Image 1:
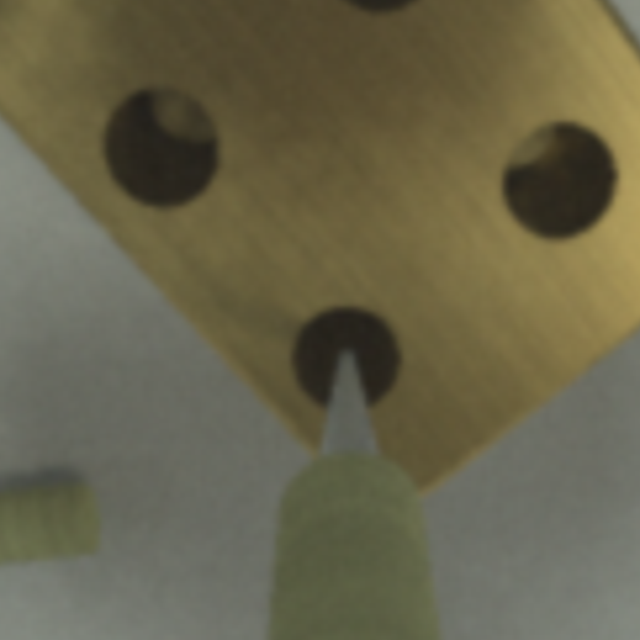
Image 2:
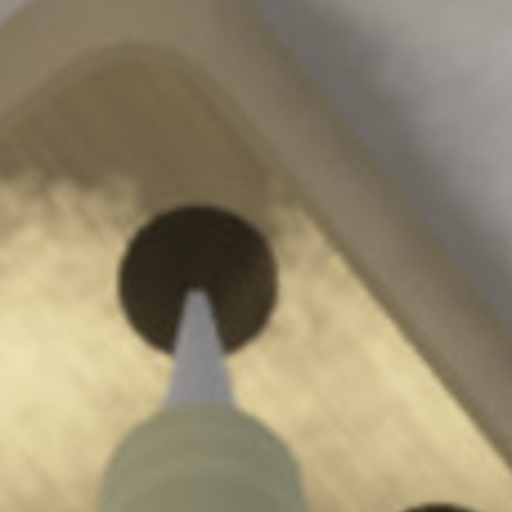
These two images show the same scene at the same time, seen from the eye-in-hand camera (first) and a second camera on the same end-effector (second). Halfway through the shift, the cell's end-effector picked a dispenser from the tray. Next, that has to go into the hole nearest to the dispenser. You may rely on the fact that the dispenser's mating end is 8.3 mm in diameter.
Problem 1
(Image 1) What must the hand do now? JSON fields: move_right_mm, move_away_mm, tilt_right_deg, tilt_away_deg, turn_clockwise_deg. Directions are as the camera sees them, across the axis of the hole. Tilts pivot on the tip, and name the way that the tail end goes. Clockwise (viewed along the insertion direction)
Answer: {"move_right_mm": -0.1, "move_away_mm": 0.9, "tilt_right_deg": 0, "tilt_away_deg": 0, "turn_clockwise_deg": 0}
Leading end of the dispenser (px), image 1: (346, 357)
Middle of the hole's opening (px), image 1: (346, 359)
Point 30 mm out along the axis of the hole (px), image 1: (350, 436)
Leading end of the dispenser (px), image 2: (197, 300)
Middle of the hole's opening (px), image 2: (198, 284)
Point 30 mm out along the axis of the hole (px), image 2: (197, 379)
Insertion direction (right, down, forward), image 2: [0.00, -0.21, 0.98]
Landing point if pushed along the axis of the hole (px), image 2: (197, 294)
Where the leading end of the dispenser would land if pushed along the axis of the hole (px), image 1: (346, 352)
